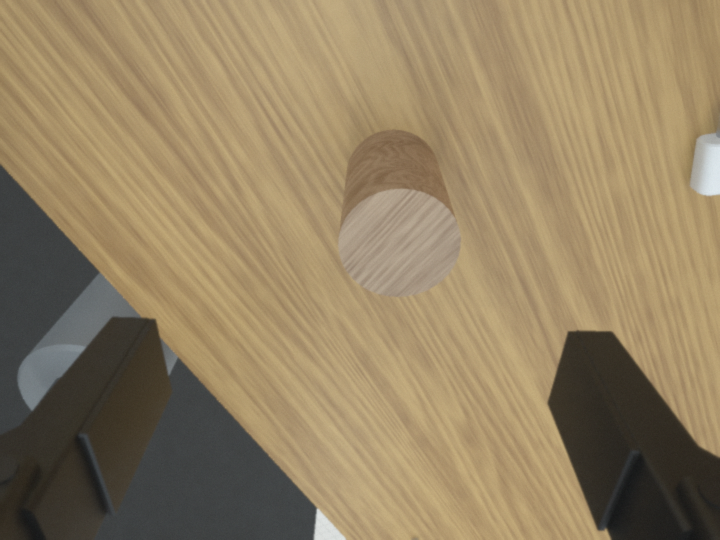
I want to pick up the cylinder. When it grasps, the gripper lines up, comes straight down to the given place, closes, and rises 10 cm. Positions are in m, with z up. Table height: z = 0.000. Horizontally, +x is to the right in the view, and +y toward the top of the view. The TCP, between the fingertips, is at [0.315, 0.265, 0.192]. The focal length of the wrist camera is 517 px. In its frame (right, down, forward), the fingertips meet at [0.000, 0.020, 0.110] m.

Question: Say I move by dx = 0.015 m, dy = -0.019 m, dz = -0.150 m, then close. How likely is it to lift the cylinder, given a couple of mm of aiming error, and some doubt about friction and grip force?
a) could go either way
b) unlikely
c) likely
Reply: c

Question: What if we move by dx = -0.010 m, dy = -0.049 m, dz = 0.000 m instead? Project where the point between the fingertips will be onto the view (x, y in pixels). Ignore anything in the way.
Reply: [323, 504]

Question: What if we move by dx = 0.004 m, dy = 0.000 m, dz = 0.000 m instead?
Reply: [377, 362]
